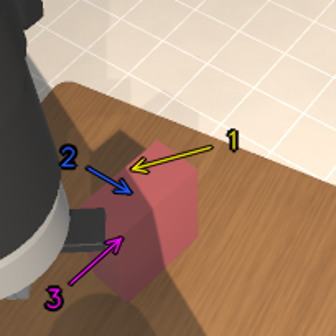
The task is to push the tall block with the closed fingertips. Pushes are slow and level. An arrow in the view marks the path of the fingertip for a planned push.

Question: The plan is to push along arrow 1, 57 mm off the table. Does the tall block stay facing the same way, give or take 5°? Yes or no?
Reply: No
